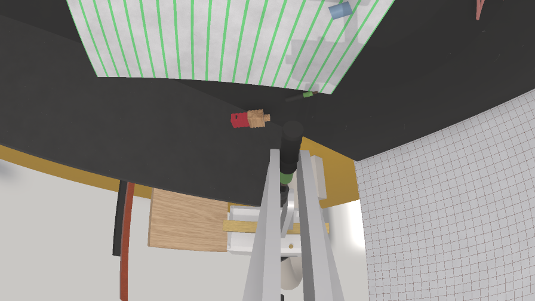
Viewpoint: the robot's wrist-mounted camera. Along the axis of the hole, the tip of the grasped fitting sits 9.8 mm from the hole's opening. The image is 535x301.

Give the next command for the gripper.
It's lined up and straight, so push it straight in.
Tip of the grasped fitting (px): [284, 183]
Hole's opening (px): [283, 188]
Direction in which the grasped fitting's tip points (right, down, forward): [-0.01, 0.50, 0.87]
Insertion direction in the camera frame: [-0.01, 0.50, 0.87]
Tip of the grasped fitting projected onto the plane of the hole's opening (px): [283, 188]
